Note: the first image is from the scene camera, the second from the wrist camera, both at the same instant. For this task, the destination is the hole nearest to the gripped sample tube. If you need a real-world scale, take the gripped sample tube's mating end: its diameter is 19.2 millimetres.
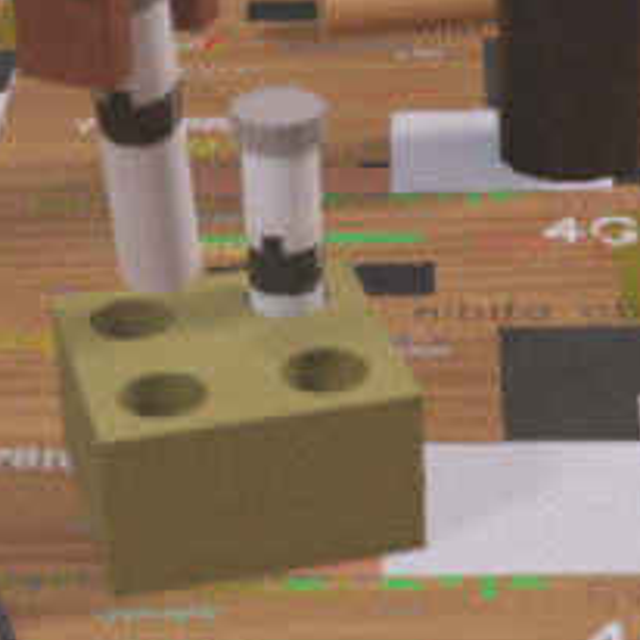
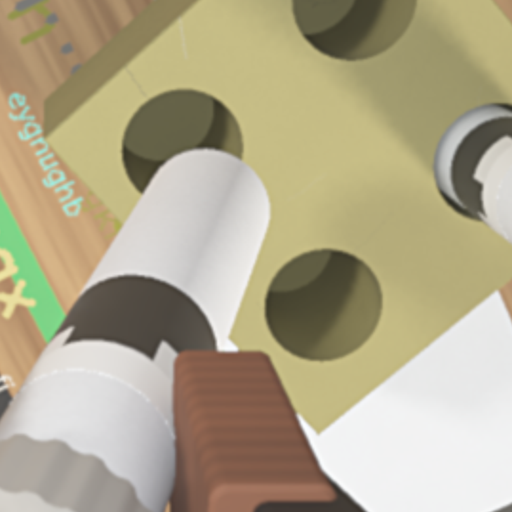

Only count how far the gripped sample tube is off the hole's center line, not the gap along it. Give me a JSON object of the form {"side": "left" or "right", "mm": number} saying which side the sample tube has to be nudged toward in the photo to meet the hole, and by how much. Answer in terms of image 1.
{"side": "left", "mm": 1.8}
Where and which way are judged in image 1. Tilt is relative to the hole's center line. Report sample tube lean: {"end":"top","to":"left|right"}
{"end":"top","to":"left"}
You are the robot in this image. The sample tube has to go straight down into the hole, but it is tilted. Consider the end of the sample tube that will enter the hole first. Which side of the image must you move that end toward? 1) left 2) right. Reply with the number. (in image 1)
1
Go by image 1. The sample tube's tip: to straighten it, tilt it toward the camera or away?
Toward, by 18°.
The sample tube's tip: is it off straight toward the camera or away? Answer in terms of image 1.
Away, by 18°.
